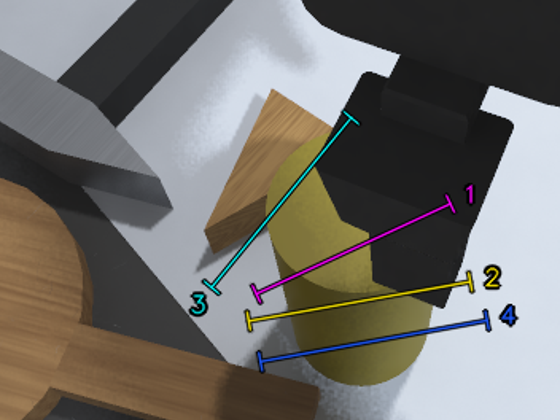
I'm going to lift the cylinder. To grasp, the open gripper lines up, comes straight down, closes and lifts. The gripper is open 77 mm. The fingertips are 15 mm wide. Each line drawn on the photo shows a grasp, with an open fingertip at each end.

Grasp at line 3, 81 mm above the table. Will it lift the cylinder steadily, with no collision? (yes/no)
no
